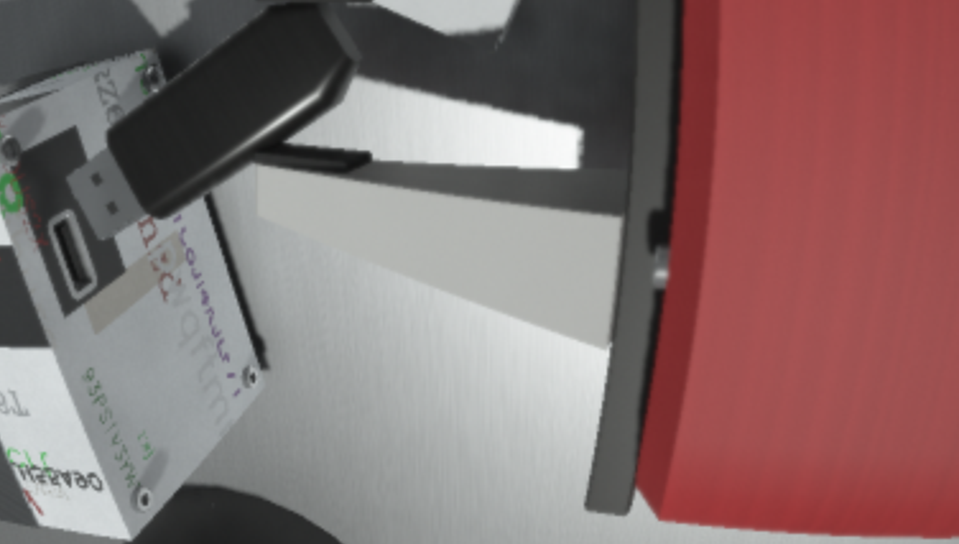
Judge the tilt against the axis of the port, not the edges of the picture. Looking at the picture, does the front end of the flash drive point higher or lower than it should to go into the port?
lower
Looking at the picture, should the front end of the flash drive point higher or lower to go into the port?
higher
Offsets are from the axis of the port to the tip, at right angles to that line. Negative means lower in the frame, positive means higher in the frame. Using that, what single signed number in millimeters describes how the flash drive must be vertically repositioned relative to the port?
-7.6 mm
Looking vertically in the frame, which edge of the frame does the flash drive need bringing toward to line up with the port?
The bottom edge
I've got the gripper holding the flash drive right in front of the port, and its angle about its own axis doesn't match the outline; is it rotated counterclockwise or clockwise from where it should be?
It's rotated 11.0° clockwise from where it should be.
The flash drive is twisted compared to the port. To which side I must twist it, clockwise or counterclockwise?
Counterclockwise
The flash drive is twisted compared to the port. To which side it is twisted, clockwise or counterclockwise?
Clockwise
